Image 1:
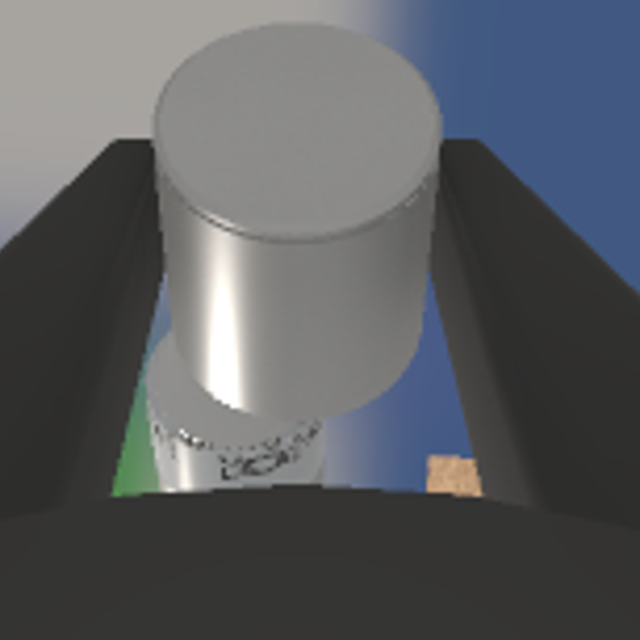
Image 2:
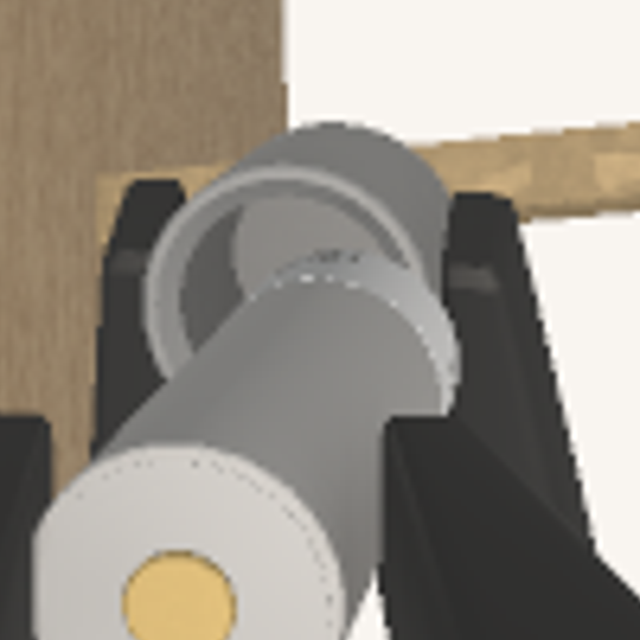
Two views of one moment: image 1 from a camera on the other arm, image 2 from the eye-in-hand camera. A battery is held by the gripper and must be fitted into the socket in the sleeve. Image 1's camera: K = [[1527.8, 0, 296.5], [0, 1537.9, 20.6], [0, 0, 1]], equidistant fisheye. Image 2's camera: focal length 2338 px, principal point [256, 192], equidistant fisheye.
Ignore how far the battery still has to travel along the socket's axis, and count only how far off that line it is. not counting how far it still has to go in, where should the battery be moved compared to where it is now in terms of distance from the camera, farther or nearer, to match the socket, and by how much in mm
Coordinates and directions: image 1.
farther, 2.4 mm

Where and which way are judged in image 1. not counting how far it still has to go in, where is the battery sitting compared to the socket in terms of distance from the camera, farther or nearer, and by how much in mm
nearer, 2.4 mm

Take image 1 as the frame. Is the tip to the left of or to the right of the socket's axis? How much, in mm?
left, 7.2 mm

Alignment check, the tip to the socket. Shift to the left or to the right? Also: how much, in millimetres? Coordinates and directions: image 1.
right, 7.2 mm

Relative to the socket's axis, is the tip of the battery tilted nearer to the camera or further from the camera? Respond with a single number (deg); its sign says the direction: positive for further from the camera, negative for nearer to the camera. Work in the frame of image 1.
0

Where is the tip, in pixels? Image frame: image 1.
[235, 377]

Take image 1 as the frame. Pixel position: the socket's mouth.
[296, 317]

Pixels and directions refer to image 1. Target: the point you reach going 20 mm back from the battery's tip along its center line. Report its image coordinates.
[240, 464]

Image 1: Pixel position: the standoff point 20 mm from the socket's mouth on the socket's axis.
[296, 412]

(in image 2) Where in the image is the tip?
[345, 360]

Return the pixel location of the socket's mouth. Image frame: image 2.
[285, 310]

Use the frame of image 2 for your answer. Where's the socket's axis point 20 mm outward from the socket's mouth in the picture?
[245, 357]

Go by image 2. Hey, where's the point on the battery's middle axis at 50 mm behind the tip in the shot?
[241, 514]

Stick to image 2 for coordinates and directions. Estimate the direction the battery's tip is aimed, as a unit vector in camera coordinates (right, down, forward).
[0.19, -0.15, 0.97]

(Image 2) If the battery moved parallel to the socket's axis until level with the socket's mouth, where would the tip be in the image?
[358, 341]

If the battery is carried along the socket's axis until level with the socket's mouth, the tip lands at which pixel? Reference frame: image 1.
[232, 336]

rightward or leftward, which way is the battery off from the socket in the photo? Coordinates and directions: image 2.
rightward

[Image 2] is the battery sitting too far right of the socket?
yes

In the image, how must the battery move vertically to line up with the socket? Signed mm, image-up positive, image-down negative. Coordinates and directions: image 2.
+2.8 mm
